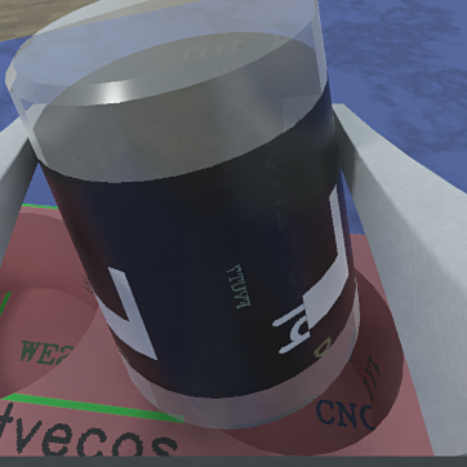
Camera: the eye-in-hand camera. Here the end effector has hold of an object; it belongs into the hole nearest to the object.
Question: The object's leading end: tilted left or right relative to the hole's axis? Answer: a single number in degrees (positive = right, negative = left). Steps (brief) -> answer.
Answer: Leading end at (237,312)
50 mm back along its center line: (186,126)
If it were straight, that would be at (252,136)
The difference has a component of 68.4 px left
At about 5.42 px/mm, that's 68.4 / 5.42 = 12.6 mm
Its rear end leans asin(12.6 / 50) = 15° that way, so its leading end points right
Final answer: 15
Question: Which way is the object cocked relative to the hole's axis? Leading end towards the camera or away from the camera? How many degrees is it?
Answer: towards, 3°
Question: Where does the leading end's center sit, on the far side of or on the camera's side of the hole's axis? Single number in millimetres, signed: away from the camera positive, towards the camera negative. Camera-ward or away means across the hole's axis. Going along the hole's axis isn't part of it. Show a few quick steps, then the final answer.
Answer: Leading end at (237,312), hole at (280,324)
Gap along the axis ≈ 6.5 mm
Pushed straight in, it lands at (235,330)
Its miss has a component of 14.6 px towards the camera
Scale that way ≈ 3.83 px/mm
Offset = 14.6 / 3.83 = 3.8 mm
Final answer: -3.8
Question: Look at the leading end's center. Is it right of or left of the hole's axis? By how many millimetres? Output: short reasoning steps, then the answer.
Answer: Leading end at (237,312), hole at (280,324)
Gap along the axis ≈ 6.5 mm
Pushed straight in, it lands at (235,330)
Its miss has a component of 43.5 px left
Scale that way ≈ 4.34 px/mm
Offset = 43.5 / 4.34 = 10.0 mm
Final answer: left, 10.0 mm
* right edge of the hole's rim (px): (402,349)
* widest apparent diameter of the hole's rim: 250 px
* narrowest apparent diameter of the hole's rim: 208 px
